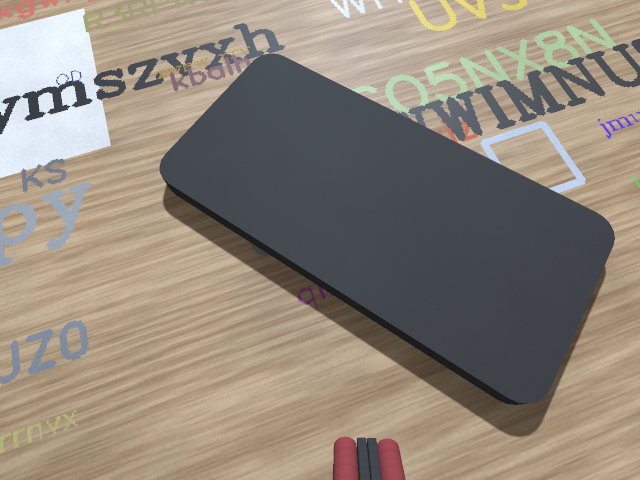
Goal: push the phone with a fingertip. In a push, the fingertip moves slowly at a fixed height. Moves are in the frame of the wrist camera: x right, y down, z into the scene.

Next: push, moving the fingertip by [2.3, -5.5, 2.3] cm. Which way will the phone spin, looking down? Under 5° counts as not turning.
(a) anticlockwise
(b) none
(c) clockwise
a

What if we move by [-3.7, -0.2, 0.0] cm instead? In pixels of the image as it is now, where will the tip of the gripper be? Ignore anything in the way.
[232, 453]

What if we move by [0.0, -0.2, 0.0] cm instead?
[365, 450]
